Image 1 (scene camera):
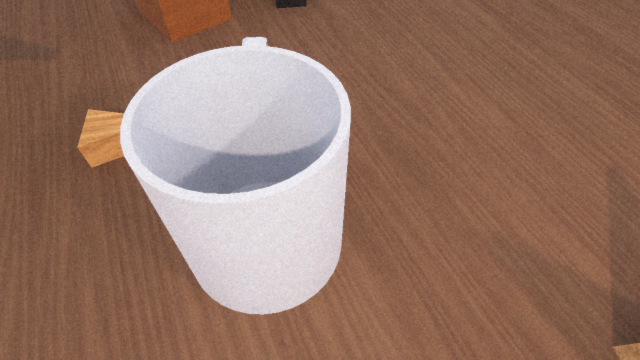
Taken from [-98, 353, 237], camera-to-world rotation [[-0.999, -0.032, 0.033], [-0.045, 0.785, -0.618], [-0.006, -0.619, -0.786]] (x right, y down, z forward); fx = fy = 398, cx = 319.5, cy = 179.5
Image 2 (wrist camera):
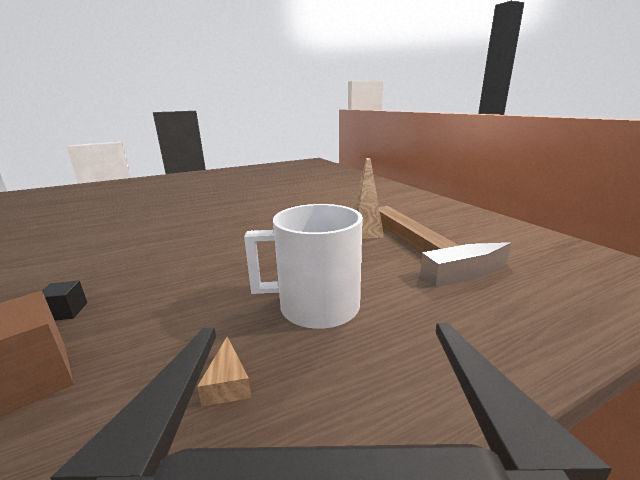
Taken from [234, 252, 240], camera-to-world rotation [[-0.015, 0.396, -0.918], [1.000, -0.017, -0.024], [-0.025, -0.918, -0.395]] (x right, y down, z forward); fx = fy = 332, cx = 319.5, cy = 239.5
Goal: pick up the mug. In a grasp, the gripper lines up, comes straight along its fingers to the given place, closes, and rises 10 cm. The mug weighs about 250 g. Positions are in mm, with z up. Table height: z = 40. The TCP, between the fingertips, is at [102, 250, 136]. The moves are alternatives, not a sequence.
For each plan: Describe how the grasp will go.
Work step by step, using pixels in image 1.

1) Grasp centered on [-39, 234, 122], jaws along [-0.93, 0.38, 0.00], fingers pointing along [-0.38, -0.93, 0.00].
Open fingertips: [93, 85] and [309, 159]
Their height above the table: 82 mm
Way in: a finger hits the mug at [274, 222].
Answer: A finger hits the mug on the way in.

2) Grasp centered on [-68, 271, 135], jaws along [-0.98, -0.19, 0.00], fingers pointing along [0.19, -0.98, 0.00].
Open fingertips: [71, 191] and [400, 153]
Their height above the table: 95 mm
Way in: clear.
The fingers overlap it by 13 mm from their tips.
They meet a corner or a slope.
That's too steep for friction to hold.
Answer: It slips out as the fingers close.
